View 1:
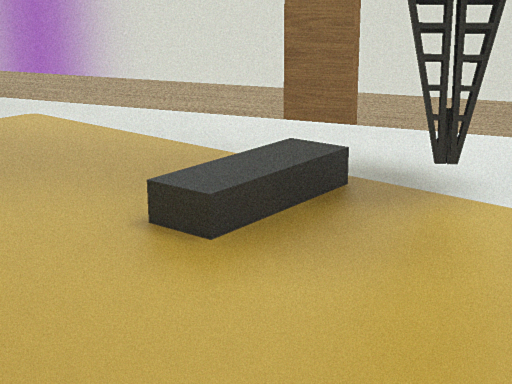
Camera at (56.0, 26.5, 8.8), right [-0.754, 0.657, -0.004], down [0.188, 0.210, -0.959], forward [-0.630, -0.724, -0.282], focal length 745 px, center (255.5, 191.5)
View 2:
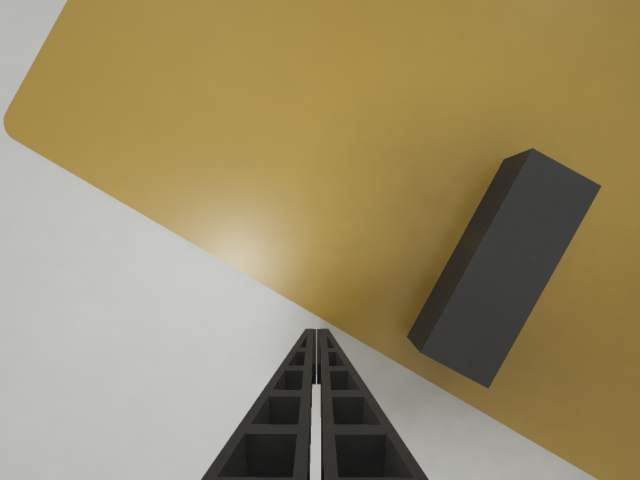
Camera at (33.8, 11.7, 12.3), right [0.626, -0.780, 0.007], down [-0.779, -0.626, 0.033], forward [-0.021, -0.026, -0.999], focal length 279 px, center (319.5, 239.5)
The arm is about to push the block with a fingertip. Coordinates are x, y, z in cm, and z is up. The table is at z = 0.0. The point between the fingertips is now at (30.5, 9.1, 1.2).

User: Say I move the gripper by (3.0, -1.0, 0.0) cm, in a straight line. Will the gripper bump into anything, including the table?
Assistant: No.

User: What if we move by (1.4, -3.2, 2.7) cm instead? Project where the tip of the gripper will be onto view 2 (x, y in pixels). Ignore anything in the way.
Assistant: (424, 397)

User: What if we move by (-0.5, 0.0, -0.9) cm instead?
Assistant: (310, 337)

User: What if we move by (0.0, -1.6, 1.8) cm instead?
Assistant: (353, 386)
